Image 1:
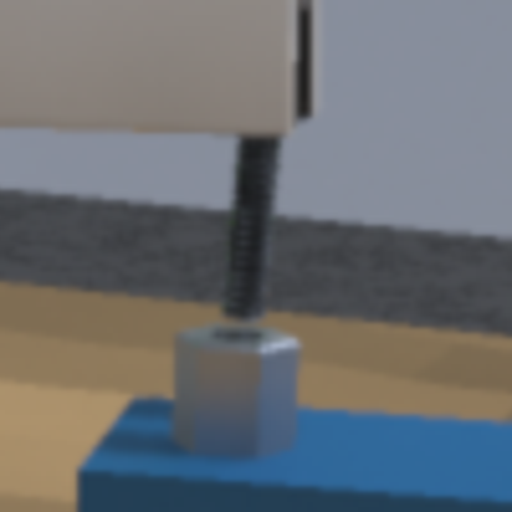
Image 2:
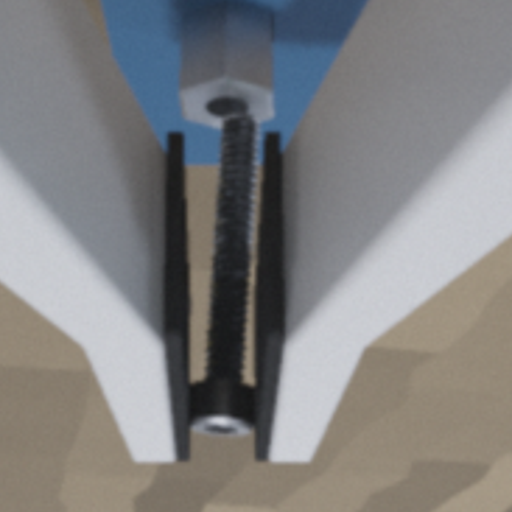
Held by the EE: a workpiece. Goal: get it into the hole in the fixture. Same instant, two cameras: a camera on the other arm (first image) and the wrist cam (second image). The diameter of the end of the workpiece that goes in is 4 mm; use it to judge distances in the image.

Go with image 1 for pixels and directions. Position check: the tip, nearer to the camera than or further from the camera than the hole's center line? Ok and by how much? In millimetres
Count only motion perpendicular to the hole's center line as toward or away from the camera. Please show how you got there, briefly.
Image 1: tip at [242, 316], hole at [237, 335]
Image 2: tip at [241, 120], hole at [227, 107]
Let g be the gap along the axis, d the offset away from image 1's camera, and s the offset to the right in image 1
s ≈ 0.4 mm
In image 1 it looks 1.6 mm out along the axis: 0.98 g + 0.21 d = 1.6
In image 2 it looks 1.4 mm across the axis (right is positive): 0.98 d + 0.18 s = 1.4
Solving: g = 1.3 mm, d = 1.4 mm
=> 1.4 mm further
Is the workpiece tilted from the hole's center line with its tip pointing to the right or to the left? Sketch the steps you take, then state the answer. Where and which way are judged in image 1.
Tip at [242, 316]
10 mm back along its center line: [253, 202]
If it were straight, that would be at [247, 200]
The difference has a component of 6.6 px to the right
At about 11.84 px/mm, that's 6.6 / 11.84 = 0.6 mm
Its tail end leans asin(0.6 / 10) = 3° that way, so its tip points to the left
=> left
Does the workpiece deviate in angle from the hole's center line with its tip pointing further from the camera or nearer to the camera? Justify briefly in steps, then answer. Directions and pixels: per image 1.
If it were straight, the workpiece would be seen about 78° from end-on
It's seen about 75° from end-on
Its tail end leans 78 - 75 = 3° nearer to the camera, so its tip points further from the camera
=> further
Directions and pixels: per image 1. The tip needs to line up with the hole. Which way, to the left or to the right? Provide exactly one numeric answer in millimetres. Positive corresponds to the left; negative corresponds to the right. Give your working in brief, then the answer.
Tip at [242, 316], hole at [237, 335]
Gap along the axis ≈ 1.4 mm
Pushed straight in, it lands at [242, 332]
Its miss has a component of 4.8 px to the right
Scale that way ≈ 11.8 px/mm
Offset = 4.8 / 11.8 = 0.4 mm
=> 0.4
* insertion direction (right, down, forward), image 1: [-0.03, 0.99, 0.12]
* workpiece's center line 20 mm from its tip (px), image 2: [228, 313]
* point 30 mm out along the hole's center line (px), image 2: [222, 396]
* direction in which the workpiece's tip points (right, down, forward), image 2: [0.07, -0.97, 0.22]
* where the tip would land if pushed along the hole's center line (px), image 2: [241, 108]
